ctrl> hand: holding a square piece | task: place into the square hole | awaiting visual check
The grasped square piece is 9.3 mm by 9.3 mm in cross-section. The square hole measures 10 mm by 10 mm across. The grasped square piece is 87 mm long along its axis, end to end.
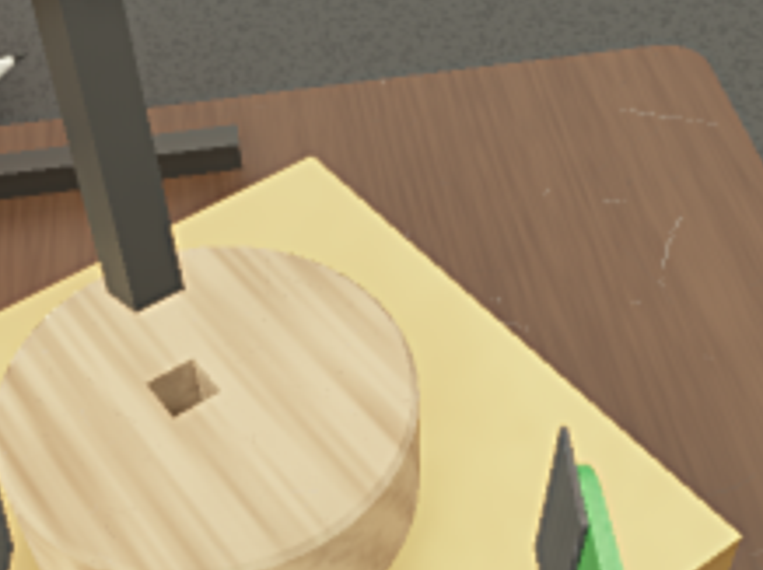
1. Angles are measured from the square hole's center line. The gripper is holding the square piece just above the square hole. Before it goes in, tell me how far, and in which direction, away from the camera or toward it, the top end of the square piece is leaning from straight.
14.1 degrees, away from the camera
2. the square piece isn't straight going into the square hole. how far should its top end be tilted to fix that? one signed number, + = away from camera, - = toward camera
-14.1°
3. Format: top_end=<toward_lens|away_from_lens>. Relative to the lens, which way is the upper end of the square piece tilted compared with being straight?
top_end=away_from_lens
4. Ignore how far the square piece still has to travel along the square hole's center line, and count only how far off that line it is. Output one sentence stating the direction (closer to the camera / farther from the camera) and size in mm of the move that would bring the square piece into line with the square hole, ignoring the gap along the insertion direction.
Move it 2.6 mm farther from the camera.
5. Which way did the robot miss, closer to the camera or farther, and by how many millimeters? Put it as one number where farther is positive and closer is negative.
-2.6 mm
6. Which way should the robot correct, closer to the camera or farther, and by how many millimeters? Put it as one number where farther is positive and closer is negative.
+2.6 mm
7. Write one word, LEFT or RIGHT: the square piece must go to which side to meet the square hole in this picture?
RIGHT
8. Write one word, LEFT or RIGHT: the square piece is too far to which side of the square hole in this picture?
LEFT
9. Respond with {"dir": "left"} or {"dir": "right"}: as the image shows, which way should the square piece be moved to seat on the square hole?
{"dir": "right"}
